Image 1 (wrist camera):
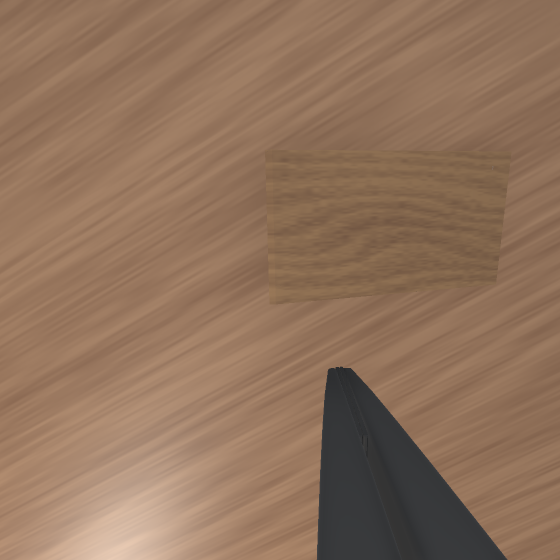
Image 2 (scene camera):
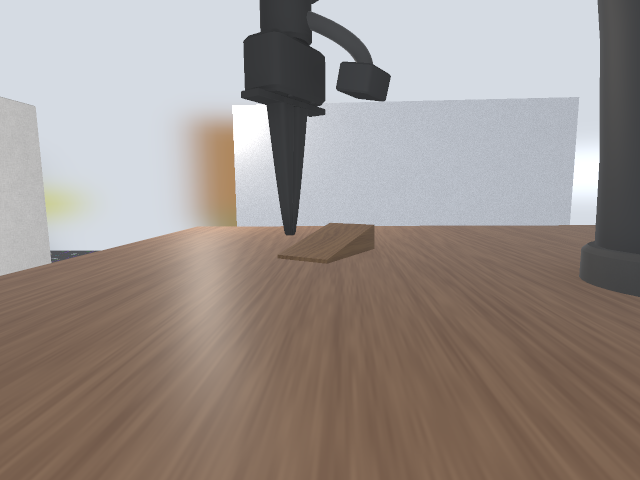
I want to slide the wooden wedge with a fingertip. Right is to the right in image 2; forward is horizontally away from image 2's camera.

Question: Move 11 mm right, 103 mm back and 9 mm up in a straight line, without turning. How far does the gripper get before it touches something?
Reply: All the way
